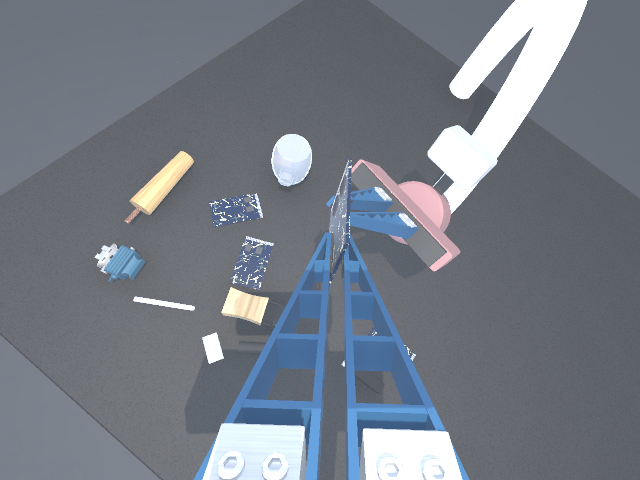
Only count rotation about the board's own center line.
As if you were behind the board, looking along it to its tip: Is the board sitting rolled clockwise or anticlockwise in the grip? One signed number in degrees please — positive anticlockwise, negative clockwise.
-15

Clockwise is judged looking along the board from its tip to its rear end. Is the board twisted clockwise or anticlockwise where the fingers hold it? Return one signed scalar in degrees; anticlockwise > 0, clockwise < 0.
15

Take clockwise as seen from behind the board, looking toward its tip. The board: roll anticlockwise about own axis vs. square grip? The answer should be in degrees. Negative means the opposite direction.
-15

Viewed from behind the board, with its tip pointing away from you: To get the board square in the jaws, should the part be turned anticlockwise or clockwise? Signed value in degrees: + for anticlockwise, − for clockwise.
15
